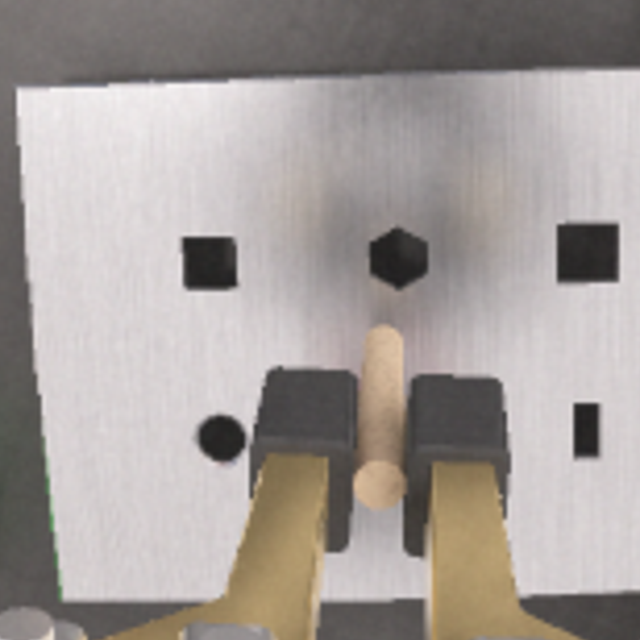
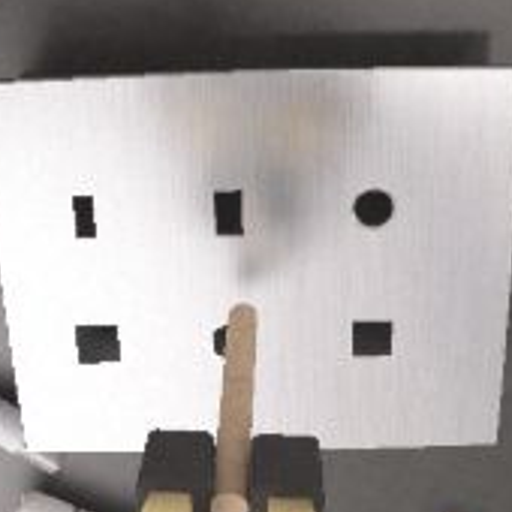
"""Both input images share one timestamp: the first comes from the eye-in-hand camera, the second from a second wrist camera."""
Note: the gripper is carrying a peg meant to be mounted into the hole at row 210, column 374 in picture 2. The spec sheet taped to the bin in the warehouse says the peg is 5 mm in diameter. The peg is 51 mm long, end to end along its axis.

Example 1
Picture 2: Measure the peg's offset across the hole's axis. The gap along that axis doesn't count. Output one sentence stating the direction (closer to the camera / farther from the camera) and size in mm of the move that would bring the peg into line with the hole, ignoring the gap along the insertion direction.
Move it 14.2 mm closer to the camera.

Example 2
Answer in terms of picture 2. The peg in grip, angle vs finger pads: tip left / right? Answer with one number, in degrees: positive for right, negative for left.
1

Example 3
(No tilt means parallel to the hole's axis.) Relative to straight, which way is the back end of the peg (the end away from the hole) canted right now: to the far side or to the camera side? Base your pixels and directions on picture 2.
Far side

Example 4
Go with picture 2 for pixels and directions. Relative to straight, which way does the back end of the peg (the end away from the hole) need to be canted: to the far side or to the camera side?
Camera side
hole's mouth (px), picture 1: (220, 441)
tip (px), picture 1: (383, 344)
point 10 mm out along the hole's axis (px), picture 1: (211, 468)
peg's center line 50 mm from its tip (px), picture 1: (379, 482)
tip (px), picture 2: (242, 316)
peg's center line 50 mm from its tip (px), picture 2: (229, 504)
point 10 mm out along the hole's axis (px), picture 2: (379, 233)
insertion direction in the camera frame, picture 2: [0.02, -0.43, 0.90]
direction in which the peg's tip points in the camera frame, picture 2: [0.04, -0.46, 0.89]
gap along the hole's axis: 7.8 mm
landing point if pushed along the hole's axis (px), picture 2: (243, 295)
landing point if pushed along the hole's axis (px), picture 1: (384, 327)
